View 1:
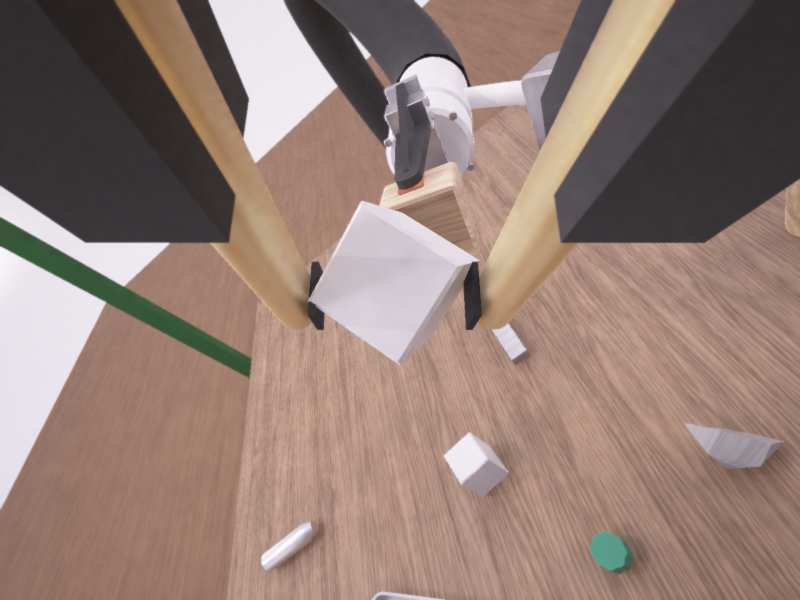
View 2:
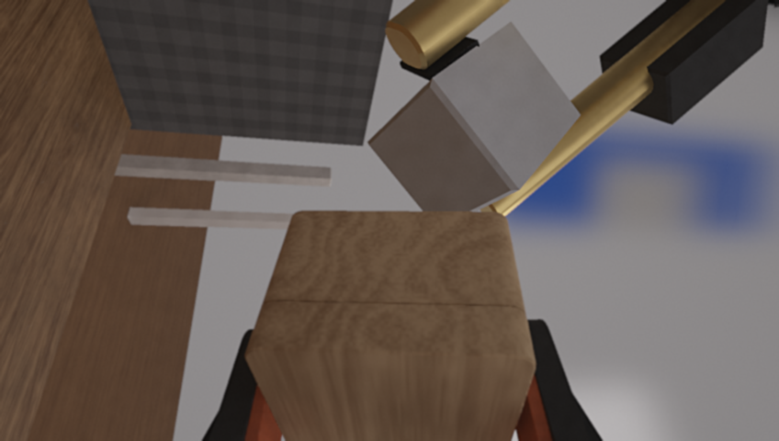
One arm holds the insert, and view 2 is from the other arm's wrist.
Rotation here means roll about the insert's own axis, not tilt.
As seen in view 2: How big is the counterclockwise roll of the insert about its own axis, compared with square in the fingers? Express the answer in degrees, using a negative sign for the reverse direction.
31
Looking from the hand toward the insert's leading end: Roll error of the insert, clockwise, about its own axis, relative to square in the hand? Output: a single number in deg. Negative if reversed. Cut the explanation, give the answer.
31
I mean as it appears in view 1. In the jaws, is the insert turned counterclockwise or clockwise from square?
Clockwise
